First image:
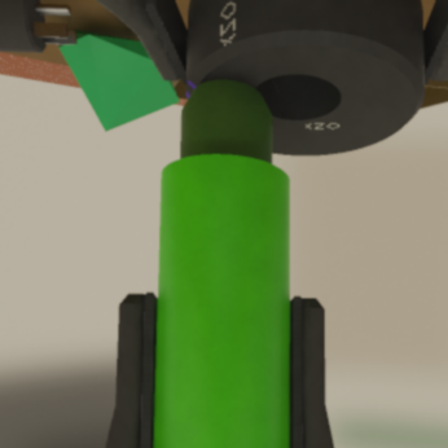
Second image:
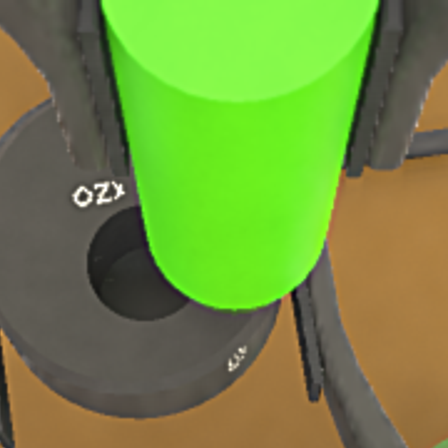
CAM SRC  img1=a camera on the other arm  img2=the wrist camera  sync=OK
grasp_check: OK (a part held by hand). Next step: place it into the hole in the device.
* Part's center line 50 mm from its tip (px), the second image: [238, 59]
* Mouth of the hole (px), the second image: [145, 262]
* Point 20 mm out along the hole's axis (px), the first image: [296, 204]
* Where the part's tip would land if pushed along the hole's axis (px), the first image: [227, 90]
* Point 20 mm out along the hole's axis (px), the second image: [132, 201]
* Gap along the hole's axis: 1.5 mm
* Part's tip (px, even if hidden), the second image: [235, 264]
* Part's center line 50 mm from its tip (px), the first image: [223, 379]
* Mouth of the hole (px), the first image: [296, 99]
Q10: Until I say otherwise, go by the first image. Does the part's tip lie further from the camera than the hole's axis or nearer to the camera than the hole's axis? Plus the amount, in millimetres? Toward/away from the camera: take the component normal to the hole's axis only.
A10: Nearer, 1.9 mm
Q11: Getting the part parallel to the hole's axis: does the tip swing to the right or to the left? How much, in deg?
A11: 0 degrees
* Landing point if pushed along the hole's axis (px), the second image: [235, 268]
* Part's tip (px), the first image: [227, 98]
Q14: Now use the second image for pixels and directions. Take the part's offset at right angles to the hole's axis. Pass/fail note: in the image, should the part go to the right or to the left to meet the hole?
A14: To the left
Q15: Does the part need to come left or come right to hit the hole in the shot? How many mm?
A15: Left, 12.4 mm
